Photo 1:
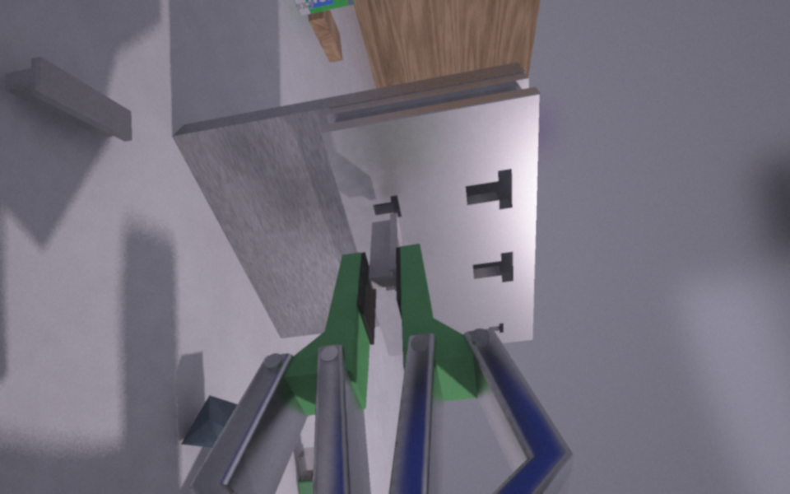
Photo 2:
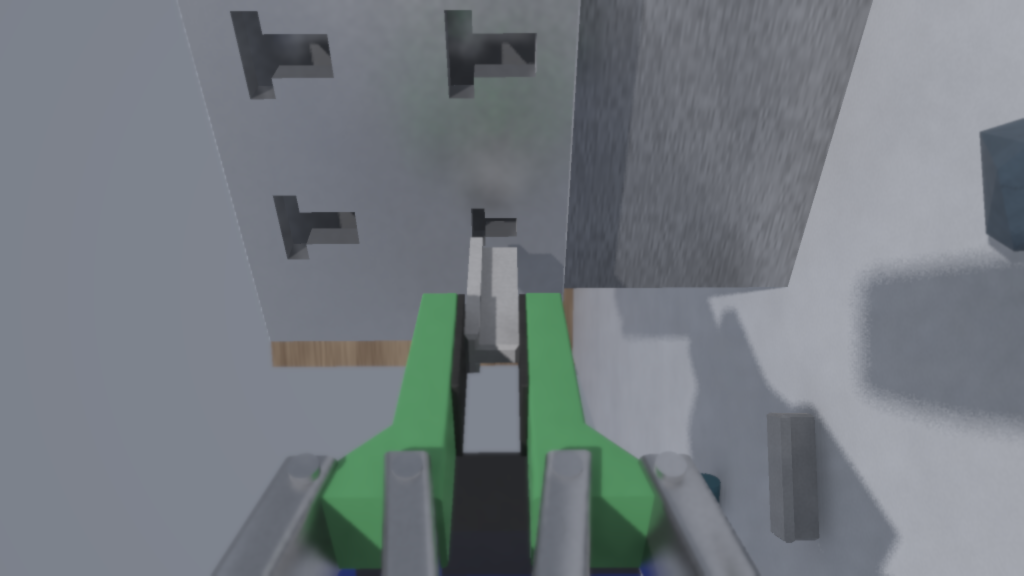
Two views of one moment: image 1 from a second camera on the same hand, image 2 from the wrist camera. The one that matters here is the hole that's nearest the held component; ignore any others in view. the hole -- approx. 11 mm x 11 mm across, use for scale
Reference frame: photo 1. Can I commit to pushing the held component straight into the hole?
Yes. It's lined up and straight, so push it straight in.
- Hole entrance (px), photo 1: x=386, y=208
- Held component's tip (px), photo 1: x=386, y=224
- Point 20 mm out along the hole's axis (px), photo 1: x=386, y=237
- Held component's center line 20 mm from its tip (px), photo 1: x=385, y=256
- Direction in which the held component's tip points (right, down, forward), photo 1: [0.00, -0.62, 0.78]
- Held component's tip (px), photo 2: x=493, y=254
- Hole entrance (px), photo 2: x=494, y=227
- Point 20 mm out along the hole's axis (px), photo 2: x=493, y=277
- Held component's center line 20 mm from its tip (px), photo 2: x=492, y=310
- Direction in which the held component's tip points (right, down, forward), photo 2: [0.00, -0.62, 0.78]
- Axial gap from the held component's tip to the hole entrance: 11 mm
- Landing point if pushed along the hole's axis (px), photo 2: x=494, y=226
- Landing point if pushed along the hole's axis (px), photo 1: x=386, y=208
